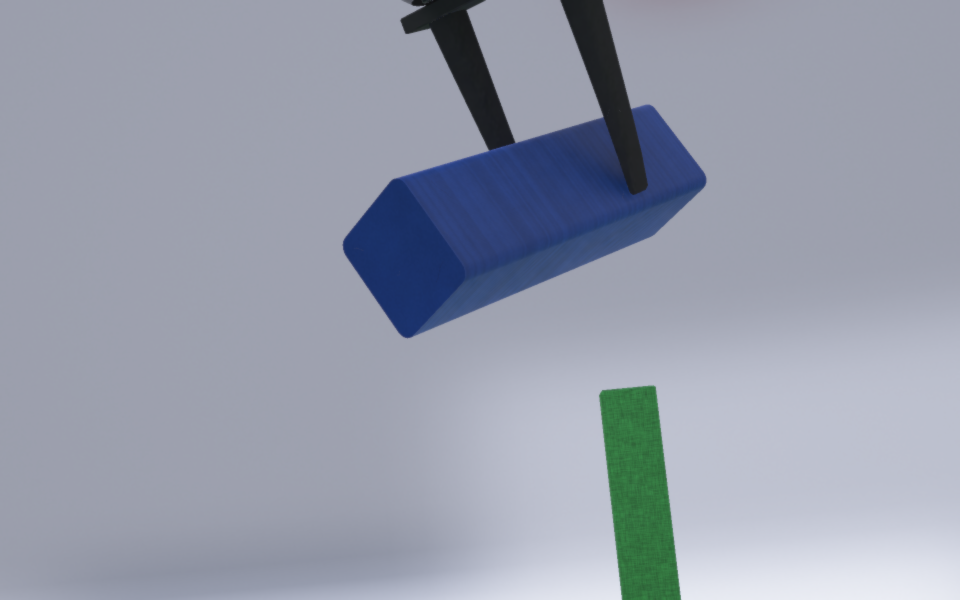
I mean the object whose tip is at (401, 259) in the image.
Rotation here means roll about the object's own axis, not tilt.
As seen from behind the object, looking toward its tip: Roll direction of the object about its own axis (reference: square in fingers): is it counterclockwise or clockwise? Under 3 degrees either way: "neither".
Clockwise
